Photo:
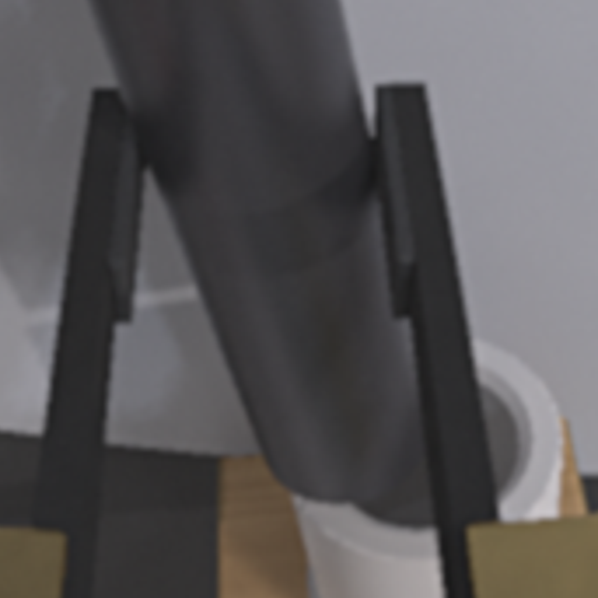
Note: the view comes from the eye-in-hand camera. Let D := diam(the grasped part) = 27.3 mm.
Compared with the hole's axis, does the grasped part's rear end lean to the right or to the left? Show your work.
Leading end at (346, 431)
50 mm back along its center line: (281, 219)
If it were straight, that would be at (305, 216)
The difference has a component of 24.4 px to the left
At about 7.75 px/mm, that's 24.4 / 7.75 = 3.1 mm
Its rear end leans asin(3.1 / 50) = 4° that way, so its leading end points to the right
Final answer: left
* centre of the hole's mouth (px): (422, 439)
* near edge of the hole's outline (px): (436, 521)
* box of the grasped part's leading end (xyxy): [262, 364, 431, 504]
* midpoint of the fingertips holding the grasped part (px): (259, 114)
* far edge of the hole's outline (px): (409, 364)
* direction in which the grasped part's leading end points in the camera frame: [0.21, 0.80, 0.56]
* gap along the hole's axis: 4.6 mm
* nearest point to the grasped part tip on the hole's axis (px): (420, 423)
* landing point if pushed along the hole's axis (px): (349, 447)
